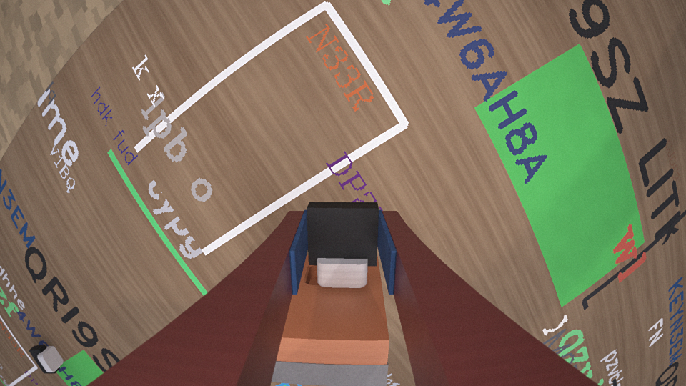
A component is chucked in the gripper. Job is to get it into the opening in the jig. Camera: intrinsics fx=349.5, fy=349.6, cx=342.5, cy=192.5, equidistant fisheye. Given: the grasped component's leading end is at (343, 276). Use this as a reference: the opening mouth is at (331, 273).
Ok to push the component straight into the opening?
Not yet. Move the component 5 mm to the left and 6 mm further from the camera. Then push it straight in.

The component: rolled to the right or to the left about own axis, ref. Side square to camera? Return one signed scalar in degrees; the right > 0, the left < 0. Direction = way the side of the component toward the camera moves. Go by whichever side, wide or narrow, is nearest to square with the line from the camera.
-2

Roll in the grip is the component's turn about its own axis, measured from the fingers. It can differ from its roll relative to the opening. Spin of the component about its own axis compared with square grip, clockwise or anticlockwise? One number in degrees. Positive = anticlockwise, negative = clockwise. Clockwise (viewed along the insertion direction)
-2

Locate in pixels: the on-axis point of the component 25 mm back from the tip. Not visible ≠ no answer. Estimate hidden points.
(343, 214)

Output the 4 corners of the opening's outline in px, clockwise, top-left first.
(310, 263), (354, 263), (354, 285), (304, 283)

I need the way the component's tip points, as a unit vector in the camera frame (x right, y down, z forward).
[0.00, 0.97, 0.23]

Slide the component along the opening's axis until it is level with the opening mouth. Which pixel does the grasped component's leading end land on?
(343, 280)
